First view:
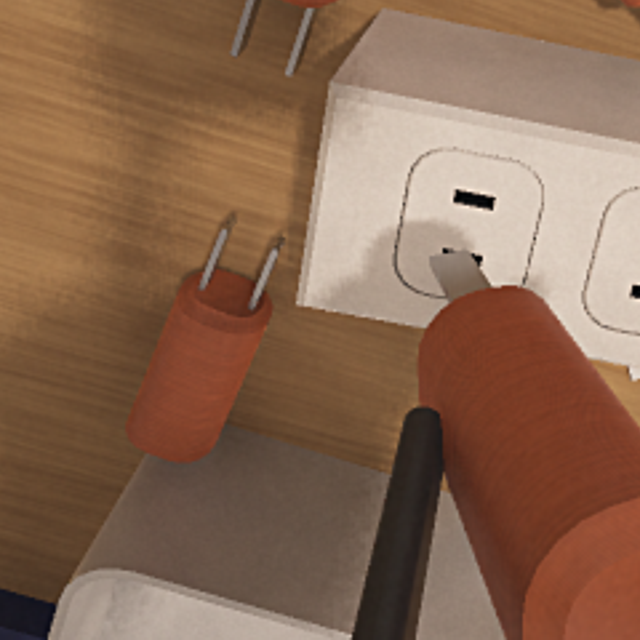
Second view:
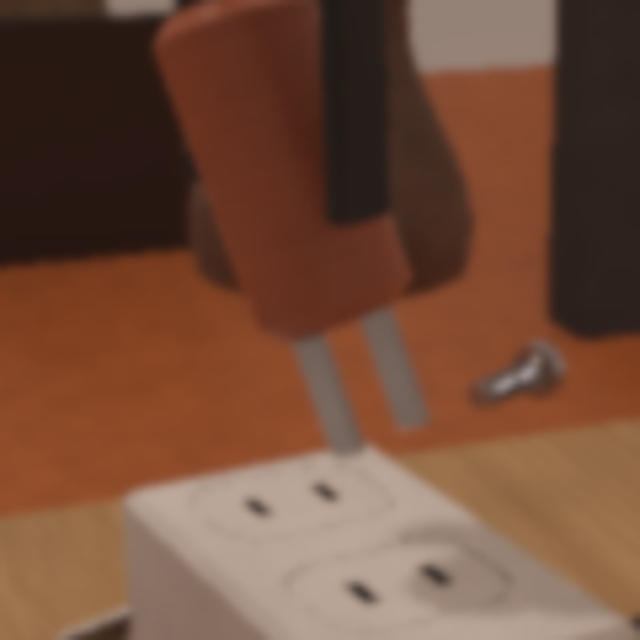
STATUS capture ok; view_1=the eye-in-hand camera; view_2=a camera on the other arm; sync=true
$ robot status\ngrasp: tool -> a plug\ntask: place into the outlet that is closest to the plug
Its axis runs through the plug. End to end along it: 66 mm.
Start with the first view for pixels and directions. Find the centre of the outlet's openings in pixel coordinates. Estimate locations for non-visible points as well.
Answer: (468, 229)
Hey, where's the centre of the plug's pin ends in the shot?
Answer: (449, 292)
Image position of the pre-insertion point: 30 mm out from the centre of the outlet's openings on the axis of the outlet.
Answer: (447, 333)
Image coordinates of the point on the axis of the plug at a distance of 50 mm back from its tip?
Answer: (570, 514)
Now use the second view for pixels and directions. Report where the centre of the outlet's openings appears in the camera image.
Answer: (399, 583)
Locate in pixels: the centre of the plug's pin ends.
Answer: (383, 441)
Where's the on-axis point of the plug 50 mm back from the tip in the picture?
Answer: (265, 110)
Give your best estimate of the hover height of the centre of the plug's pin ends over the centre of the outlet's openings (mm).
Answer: 24.3 mm
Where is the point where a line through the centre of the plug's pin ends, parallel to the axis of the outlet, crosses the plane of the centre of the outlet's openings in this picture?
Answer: (384, 590)
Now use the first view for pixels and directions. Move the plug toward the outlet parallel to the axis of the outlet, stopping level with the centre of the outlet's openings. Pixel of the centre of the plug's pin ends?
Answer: (466, 214)
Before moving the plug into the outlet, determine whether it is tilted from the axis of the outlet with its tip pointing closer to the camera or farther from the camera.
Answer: farther
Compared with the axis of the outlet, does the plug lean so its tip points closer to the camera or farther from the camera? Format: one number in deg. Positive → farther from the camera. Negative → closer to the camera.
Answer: 11
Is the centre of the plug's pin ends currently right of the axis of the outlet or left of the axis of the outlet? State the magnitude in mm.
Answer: left, 0.9 mm
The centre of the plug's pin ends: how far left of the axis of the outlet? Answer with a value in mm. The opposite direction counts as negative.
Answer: 0.9
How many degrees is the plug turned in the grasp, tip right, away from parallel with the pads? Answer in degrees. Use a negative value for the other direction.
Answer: -22
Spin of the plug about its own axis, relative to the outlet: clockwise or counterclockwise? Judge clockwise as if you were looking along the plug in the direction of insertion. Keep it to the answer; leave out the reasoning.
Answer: counterclockwise
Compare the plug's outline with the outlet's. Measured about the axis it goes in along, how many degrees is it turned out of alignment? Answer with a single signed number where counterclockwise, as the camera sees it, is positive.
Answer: +12 degrees
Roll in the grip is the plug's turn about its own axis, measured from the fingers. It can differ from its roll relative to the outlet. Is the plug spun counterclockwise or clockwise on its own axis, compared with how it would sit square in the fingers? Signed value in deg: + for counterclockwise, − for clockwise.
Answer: 1
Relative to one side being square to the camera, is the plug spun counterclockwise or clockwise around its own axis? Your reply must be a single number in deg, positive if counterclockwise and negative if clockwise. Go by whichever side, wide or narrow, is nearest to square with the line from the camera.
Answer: -23
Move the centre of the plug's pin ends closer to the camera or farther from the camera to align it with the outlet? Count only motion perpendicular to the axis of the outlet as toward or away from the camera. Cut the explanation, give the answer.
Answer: farther
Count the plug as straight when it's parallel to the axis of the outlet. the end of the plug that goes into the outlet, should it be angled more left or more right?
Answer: right
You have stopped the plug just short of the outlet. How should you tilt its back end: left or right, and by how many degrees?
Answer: Left, 20°
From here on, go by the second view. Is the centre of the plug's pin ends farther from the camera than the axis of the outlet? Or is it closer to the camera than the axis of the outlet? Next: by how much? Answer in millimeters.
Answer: closer, 2.3 mm
